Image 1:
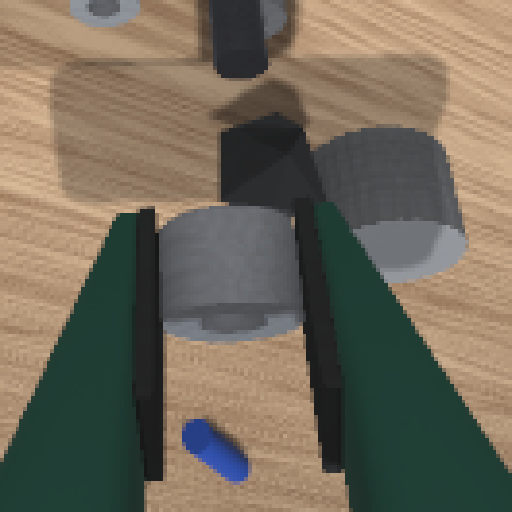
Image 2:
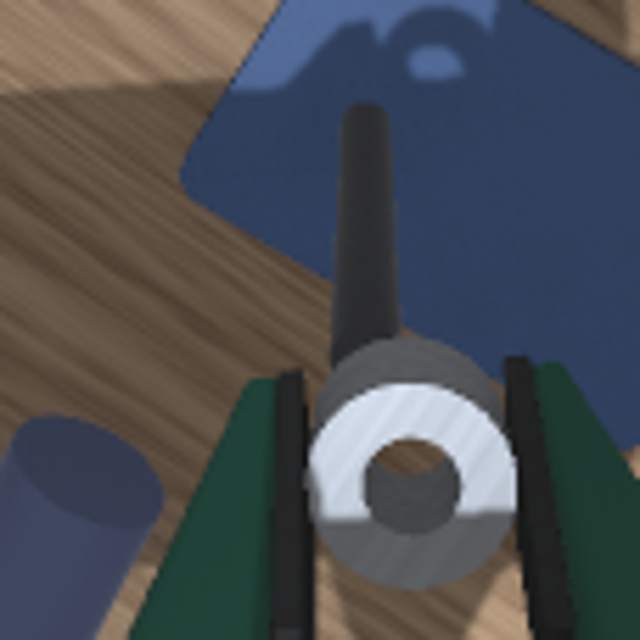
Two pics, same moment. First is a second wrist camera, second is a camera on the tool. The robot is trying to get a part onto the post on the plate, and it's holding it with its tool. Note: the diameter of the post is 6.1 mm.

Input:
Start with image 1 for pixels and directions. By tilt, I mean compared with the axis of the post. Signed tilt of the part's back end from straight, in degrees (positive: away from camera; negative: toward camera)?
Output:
+6°

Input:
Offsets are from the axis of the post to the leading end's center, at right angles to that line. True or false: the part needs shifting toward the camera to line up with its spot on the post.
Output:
True

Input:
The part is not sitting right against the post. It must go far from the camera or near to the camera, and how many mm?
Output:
Near to the camera, by 2.8 mm.

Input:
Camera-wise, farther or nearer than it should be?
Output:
Farther

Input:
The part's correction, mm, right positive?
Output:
3.3 mm

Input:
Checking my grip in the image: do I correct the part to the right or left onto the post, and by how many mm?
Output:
Right, 3.3 mm
